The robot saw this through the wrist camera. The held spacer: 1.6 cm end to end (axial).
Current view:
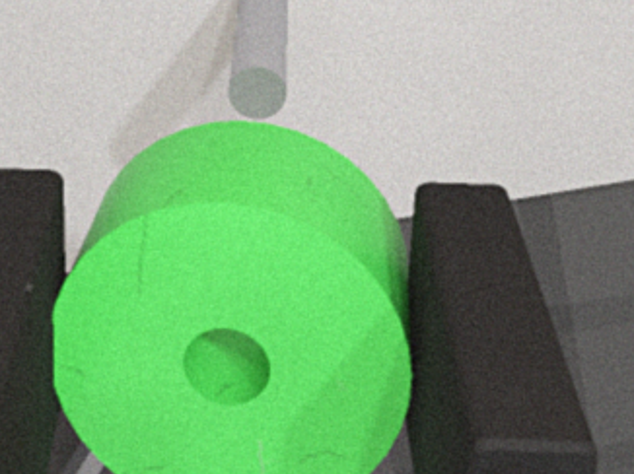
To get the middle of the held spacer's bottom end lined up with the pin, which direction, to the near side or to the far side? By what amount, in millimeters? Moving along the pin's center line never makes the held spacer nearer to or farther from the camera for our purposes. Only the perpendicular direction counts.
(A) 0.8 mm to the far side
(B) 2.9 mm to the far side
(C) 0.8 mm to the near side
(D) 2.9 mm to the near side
D
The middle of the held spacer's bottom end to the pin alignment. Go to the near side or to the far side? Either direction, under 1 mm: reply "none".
Near side
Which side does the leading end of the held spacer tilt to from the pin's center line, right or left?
Right
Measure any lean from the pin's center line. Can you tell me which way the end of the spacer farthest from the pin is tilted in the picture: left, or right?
Left
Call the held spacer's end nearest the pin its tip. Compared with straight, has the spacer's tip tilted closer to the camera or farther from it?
Farther from the camera.
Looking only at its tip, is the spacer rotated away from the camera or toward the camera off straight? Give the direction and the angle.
Away from the camera, 2°
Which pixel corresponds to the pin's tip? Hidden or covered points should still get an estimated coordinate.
[257, 93]
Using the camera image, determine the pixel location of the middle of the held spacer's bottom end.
[247, 265]
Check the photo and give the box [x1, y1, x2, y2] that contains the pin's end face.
[228, 67, 286, 119]
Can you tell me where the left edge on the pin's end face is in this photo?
[228, 91]
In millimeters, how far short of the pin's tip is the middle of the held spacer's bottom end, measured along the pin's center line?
32.1 mm
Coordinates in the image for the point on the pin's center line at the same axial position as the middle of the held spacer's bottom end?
[248, 241]
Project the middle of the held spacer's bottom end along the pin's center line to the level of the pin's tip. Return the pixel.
[256, 113]
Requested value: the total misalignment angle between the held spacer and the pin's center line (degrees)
5
